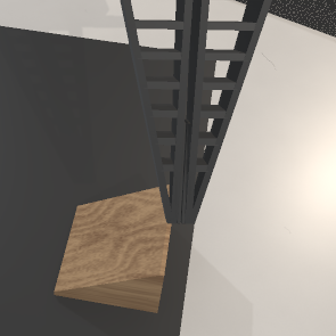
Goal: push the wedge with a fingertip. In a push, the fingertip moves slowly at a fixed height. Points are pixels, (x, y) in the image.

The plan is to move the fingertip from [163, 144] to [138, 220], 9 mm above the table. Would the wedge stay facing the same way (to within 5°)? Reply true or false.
true
